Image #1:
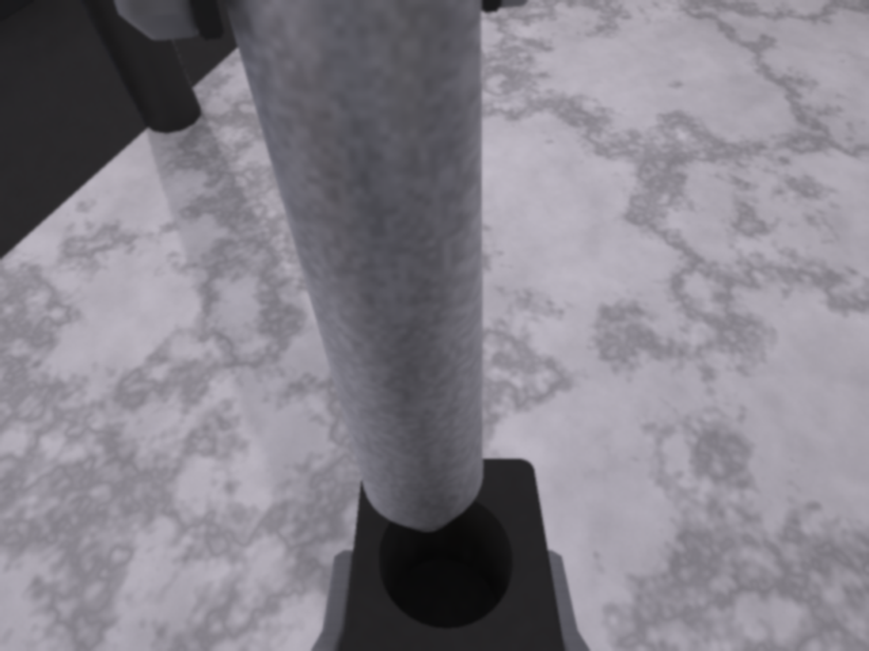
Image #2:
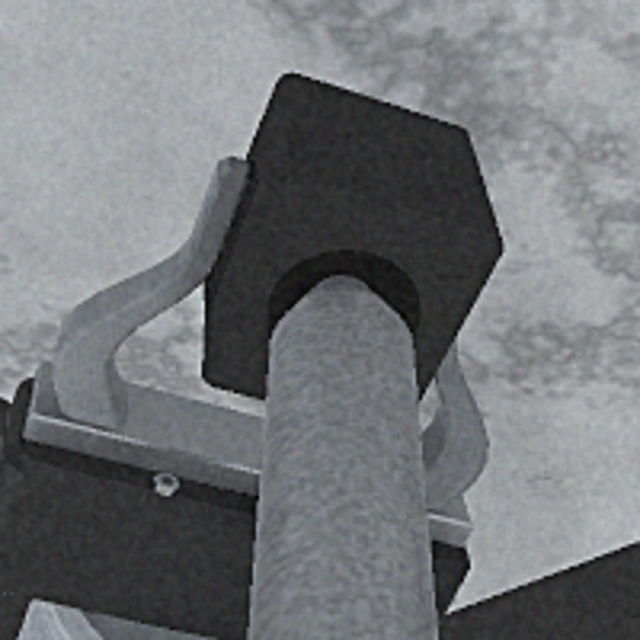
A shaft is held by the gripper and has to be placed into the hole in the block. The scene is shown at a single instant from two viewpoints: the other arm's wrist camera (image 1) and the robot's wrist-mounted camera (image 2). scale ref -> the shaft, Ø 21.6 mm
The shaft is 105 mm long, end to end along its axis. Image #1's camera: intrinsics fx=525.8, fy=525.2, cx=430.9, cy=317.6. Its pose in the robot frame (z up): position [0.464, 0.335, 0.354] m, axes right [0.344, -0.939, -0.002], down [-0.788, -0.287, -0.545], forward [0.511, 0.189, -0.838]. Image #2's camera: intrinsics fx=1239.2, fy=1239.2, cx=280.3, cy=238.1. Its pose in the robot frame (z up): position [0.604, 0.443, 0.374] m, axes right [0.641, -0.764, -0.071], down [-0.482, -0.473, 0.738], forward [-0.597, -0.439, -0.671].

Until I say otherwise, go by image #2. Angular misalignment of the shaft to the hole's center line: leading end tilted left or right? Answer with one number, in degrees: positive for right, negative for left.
3

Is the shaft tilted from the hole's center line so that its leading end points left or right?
right

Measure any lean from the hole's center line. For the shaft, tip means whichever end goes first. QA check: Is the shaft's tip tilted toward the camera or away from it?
The tip is tilted 2° away from the camera.

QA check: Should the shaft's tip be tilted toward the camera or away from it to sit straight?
The tip should be tilted 2° toward the camera.

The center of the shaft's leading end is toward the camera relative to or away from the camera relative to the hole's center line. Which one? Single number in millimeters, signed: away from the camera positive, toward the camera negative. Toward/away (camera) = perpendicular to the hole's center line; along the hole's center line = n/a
-7.4

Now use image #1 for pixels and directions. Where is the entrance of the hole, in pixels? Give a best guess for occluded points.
x=445, y=554

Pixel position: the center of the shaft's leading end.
x=427, y=506

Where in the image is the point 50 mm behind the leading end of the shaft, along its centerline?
x=400, y=314

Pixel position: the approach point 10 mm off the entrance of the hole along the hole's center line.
x=446, y=529

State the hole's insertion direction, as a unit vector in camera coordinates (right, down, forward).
[0.00, 0.75, 0.66]

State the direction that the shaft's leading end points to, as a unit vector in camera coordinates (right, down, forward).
[0.07, 0.75, 0.66]

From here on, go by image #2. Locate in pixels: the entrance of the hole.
x=343, y=314

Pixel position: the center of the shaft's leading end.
x=341, y=302

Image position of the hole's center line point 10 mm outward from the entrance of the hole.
x=347, y=352

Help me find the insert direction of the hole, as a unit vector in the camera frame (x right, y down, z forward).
[-0.02, -0.55, 0.84]

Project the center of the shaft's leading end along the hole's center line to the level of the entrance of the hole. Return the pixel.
x=338, y=278

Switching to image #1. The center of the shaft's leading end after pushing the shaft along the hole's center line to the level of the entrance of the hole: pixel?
x=427, y=522
